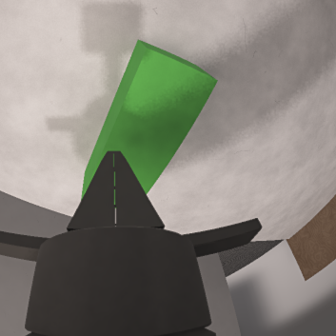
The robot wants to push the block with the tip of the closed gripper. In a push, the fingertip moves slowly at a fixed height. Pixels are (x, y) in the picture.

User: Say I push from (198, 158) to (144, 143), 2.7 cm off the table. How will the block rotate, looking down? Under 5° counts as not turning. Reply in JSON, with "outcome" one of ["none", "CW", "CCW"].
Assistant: {"outcome": "none"}
